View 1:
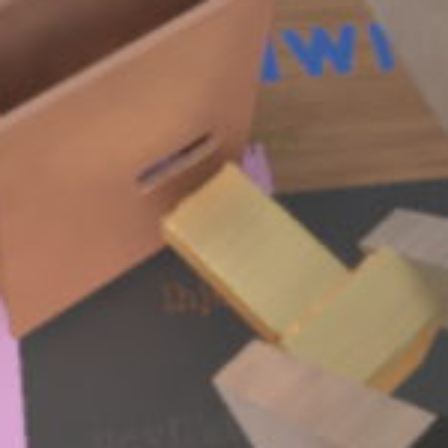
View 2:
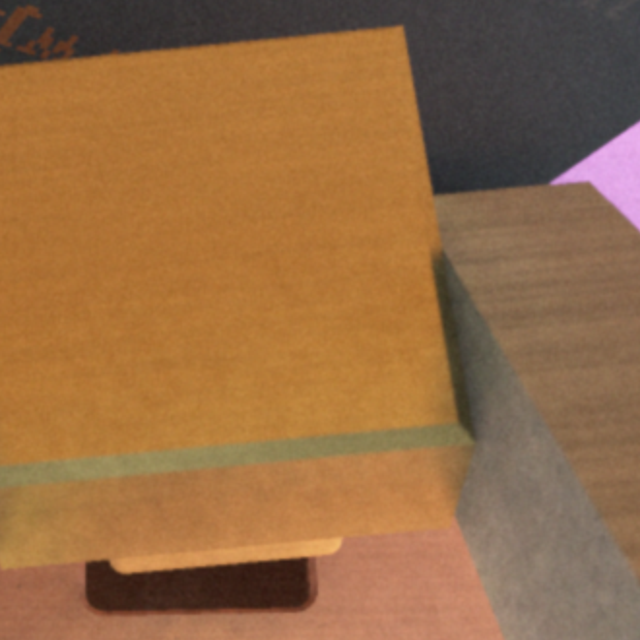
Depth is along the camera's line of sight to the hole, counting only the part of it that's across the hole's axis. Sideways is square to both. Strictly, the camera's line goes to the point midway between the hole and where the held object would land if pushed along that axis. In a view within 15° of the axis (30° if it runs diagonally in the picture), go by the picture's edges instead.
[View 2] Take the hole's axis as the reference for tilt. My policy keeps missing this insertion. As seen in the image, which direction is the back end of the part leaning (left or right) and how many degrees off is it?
Left, 7 degrees
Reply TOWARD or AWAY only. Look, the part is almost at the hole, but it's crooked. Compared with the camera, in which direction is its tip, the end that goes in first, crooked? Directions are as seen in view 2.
AWAY
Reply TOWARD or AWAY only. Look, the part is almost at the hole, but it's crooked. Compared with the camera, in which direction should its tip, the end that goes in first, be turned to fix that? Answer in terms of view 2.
TOWARD
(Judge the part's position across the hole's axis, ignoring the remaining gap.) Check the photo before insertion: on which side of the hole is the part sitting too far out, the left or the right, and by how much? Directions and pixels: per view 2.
The right, 1.4 mm
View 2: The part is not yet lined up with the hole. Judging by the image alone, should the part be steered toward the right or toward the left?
Toward the left
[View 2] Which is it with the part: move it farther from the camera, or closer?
Move it closer to the camera, 1.4 mm.
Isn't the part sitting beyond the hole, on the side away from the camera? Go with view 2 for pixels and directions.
Yes
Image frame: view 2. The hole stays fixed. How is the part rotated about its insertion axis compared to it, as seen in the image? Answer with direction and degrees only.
counterclockwise 2 degrees
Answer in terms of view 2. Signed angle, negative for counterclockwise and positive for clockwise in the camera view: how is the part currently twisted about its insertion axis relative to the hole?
-2°
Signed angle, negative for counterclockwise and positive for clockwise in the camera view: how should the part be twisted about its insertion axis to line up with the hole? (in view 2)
2°
